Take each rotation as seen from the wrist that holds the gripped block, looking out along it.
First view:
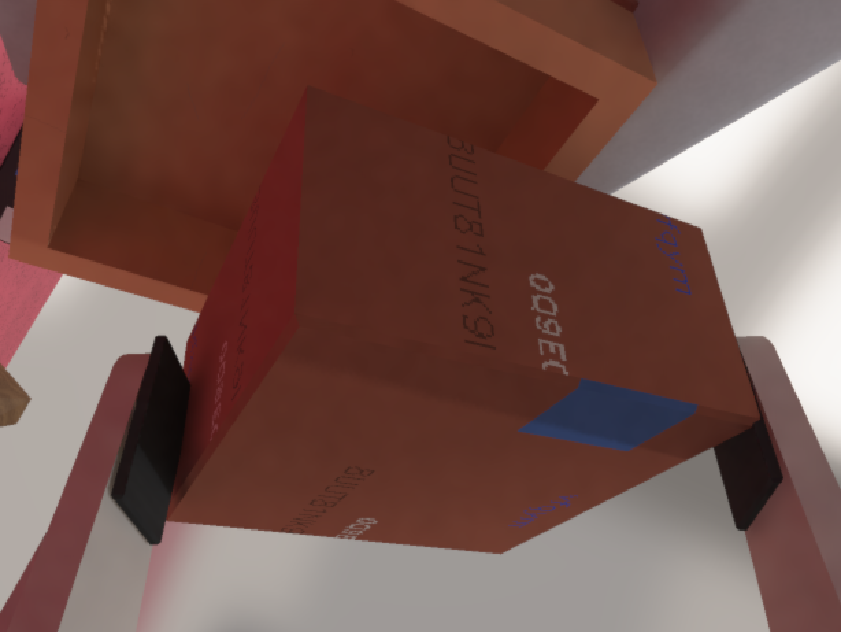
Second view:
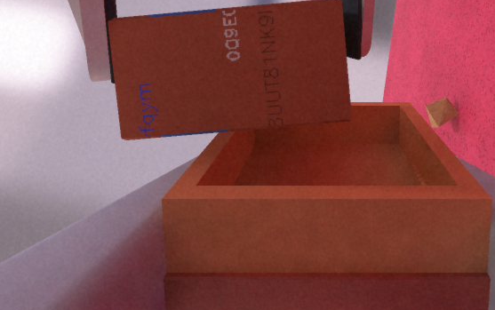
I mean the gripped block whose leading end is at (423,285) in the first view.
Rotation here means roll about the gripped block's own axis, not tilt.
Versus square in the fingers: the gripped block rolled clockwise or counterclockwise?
clockwise

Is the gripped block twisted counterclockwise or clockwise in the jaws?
clockwise
